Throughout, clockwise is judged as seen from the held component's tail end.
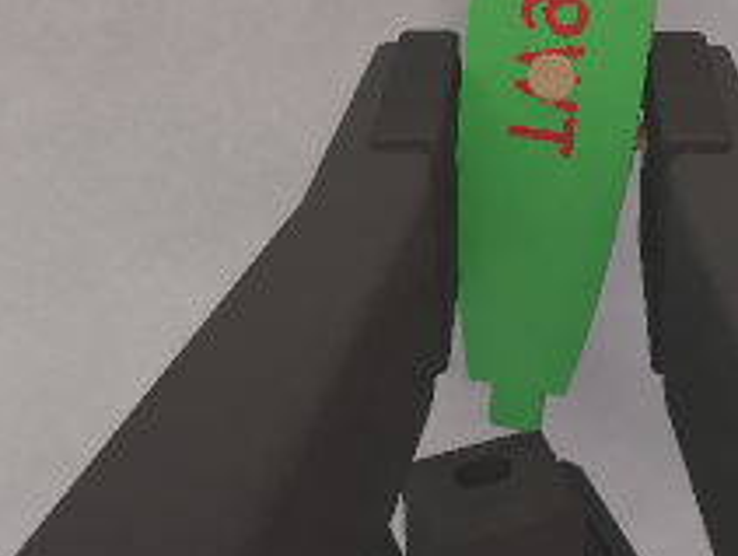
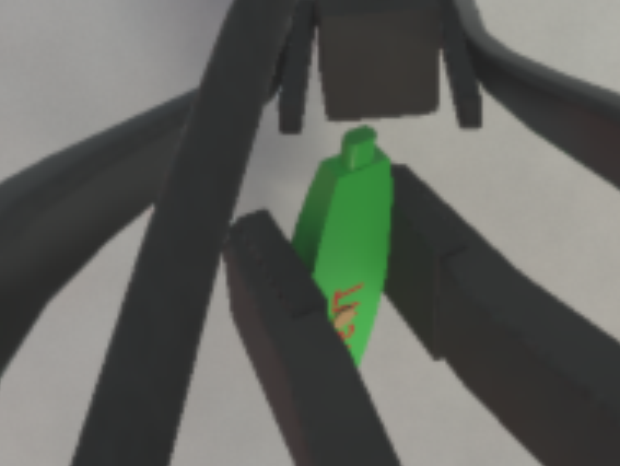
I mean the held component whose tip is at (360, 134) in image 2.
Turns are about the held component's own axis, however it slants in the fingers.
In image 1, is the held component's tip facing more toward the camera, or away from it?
away
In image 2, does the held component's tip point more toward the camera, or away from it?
toward
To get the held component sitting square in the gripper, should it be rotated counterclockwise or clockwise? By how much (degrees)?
counterclockwise, 8°
